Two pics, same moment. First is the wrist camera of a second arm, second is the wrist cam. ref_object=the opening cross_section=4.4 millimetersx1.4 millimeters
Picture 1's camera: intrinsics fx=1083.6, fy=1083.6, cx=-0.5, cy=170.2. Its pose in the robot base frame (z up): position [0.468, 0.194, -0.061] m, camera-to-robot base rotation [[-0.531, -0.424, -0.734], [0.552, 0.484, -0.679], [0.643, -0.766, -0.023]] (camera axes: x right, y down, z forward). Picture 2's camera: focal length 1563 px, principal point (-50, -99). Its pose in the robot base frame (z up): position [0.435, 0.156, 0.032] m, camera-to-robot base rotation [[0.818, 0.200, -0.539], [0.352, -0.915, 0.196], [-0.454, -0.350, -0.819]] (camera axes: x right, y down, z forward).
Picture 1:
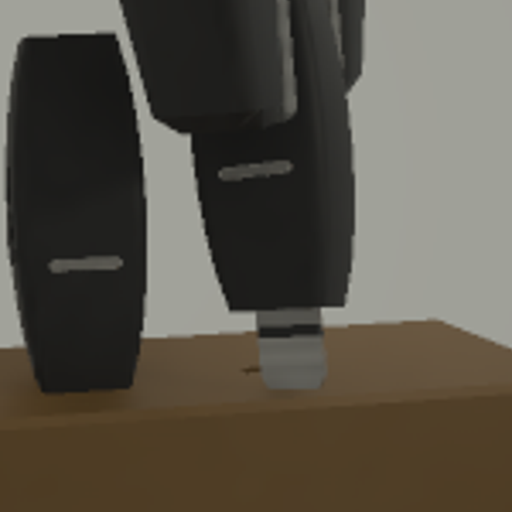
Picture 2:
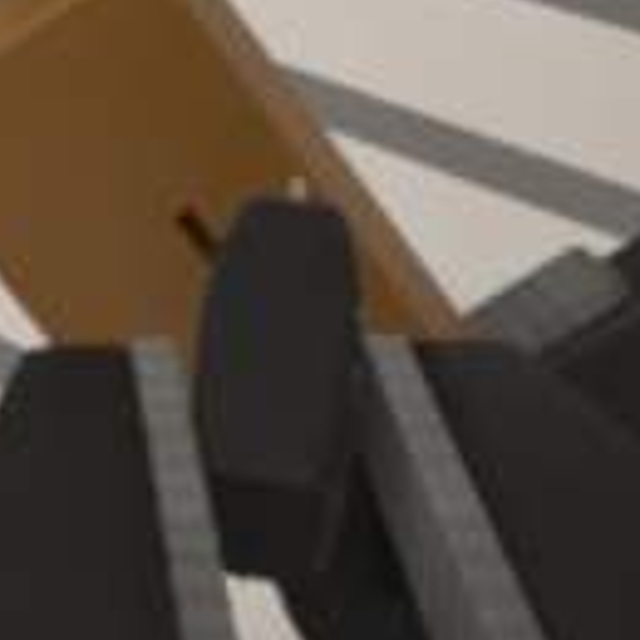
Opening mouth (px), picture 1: (275, 368)
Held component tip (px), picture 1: (295, 388)
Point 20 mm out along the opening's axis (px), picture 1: (264, 69)
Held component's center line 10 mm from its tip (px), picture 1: (279, 225)
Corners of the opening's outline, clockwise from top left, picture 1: (239, 368), (303, 364), (310, 368), (245, 373)
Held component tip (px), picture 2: (298, 199)
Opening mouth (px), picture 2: (202, 239)
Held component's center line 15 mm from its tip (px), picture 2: (278, 356)
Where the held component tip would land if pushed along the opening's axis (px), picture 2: (297, 197)
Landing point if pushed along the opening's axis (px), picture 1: (295, 393)
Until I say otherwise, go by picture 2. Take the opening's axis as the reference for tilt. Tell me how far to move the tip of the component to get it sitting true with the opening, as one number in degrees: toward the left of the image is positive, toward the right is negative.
11°
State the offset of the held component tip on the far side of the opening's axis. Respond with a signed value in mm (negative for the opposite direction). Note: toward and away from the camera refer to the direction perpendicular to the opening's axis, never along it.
-1.9
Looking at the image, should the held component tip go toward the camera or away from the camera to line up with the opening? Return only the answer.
Away
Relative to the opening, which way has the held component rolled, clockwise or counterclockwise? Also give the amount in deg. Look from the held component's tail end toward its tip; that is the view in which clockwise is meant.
36 degrees clockwise
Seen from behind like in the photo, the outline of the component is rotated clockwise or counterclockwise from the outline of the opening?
clockwise
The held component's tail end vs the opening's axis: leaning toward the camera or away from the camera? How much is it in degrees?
5 degrees away
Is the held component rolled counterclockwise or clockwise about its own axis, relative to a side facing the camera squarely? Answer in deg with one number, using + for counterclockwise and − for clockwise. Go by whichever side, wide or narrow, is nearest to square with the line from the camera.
3
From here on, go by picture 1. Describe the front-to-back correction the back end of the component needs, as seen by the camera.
Leaning toward the camera
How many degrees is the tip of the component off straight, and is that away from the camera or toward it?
11°, toward the camera
